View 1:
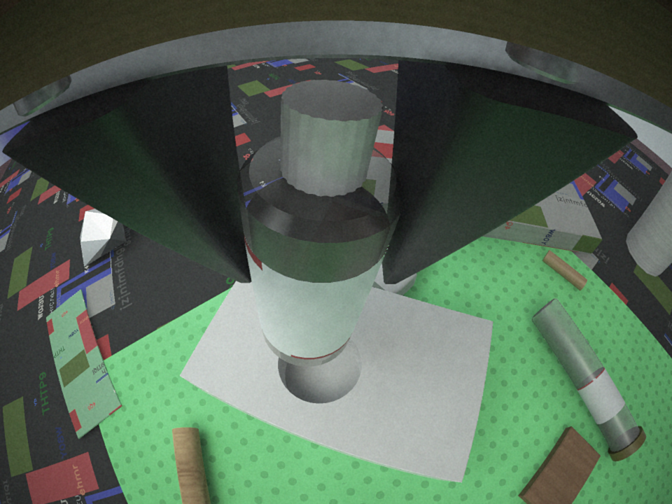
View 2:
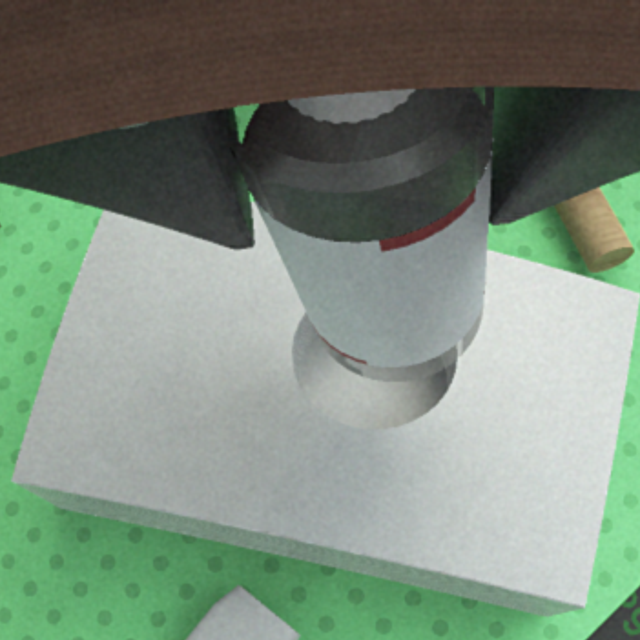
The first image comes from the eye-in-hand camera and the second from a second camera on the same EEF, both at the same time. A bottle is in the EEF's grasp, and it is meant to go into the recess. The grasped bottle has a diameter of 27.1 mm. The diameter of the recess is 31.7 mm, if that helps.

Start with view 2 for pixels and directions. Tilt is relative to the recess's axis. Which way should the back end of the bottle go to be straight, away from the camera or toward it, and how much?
Away from the camera, 2 degrees.
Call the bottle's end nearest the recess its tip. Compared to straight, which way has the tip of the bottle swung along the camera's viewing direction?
Away from the camera
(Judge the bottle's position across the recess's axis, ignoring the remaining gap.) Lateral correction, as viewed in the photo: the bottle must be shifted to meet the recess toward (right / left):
Left
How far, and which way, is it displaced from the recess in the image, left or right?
3 mm right
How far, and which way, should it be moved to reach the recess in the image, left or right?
3 mm left
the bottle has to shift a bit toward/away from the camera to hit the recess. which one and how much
away, 3 mm
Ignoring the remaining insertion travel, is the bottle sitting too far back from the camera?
No.
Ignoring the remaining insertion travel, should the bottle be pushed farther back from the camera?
Yes.
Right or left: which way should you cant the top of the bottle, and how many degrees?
Right, 8 degrees
